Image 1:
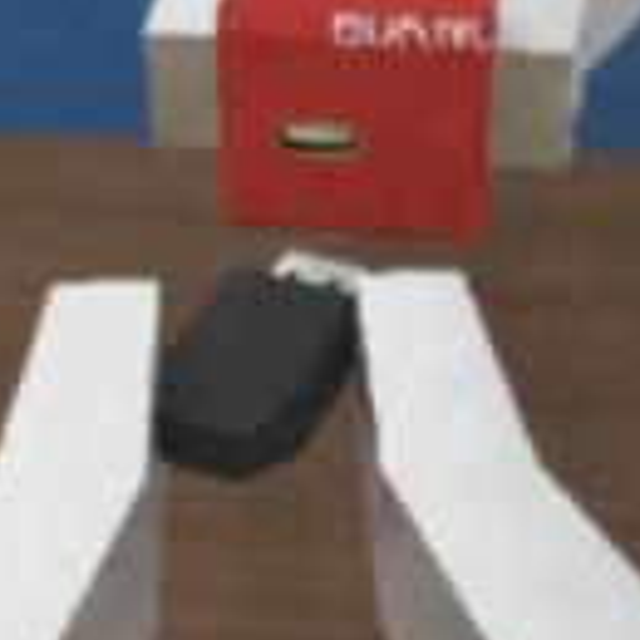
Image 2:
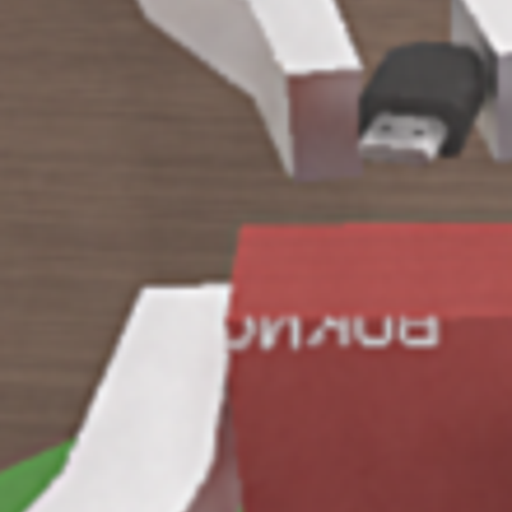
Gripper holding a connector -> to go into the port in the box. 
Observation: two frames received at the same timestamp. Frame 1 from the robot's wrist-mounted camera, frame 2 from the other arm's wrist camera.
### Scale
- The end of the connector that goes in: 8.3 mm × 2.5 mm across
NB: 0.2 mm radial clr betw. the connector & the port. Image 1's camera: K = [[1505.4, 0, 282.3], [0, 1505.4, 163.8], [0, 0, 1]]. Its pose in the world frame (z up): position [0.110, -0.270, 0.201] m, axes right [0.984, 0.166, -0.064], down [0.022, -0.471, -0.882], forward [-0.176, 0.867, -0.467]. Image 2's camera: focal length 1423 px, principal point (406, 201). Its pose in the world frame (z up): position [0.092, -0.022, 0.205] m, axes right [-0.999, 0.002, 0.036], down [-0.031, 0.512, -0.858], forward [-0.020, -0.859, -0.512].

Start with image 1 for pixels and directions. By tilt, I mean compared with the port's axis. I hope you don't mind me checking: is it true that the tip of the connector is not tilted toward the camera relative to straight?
No

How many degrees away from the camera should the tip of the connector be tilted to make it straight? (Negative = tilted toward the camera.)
4°

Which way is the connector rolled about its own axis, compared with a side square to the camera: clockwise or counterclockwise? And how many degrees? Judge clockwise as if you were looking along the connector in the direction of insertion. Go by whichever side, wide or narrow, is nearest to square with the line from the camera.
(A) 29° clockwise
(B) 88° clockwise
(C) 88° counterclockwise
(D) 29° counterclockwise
D

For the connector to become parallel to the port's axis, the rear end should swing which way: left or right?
Right

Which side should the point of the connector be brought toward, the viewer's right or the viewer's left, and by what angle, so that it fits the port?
The viewer's left, 13°

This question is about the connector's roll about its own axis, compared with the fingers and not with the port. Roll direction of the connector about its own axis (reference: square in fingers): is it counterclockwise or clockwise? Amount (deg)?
0°

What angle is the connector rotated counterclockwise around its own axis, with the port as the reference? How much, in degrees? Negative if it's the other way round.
0

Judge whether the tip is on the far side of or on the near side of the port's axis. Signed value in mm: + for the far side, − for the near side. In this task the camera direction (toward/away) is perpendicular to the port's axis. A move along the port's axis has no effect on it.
-5

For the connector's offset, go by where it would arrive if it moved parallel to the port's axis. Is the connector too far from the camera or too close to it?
Too close to the camera, by 5 mm.

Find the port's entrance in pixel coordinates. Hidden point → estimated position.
(317, 140)

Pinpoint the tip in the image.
(326, 271)

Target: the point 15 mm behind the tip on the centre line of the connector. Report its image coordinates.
(258, 367)

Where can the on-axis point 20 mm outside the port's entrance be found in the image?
(287, 237)

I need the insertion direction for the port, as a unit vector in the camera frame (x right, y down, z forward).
[0.16, -0.48, 0.86]

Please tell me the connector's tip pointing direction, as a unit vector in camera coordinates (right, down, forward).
[0.39, -0.46, 0.80]

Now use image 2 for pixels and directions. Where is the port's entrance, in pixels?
(452, 346)

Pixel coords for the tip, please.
(395, 153)

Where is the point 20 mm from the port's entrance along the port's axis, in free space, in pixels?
(446, 233)

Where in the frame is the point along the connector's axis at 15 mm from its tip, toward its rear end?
(425, 96)

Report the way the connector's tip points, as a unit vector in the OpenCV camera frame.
[-0.23, 0.48, -0.84]

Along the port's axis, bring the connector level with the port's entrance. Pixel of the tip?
(393, 313)

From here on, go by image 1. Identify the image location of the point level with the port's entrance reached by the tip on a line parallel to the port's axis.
(367, 113)
